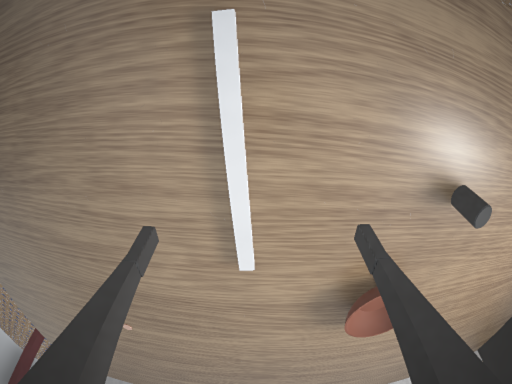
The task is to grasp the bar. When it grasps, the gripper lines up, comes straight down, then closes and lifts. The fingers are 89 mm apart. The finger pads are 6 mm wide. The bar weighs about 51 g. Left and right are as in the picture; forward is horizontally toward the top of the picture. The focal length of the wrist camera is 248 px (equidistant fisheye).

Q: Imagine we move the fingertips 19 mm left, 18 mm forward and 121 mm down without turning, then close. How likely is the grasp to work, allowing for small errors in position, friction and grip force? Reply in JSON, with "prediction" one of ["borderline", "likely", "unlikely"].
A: {"prediction": "likely"}

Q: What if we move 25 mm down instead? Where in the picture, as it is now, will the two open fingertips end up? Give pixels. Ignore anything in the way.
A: (172, 205) and (340, 203)

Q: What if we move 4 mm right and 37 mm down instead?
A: (184, 193) and (340, 192)

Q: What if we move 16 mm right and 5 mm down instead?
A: (194, 227) and (381, 223)

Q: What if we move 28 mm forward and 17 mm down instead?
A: (158, 160) and (353, 158)

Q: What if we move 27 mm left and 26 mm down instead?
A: (129, 202) and (289, 202)

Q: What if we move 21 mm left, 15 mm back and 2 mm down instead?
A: (129, 252) and (306, 255)

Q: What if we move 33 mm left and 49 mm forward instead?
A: (69, 134) and (289, 118)

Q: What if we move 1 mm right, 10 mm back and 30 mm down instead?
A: (179, 215) and (335, 213)
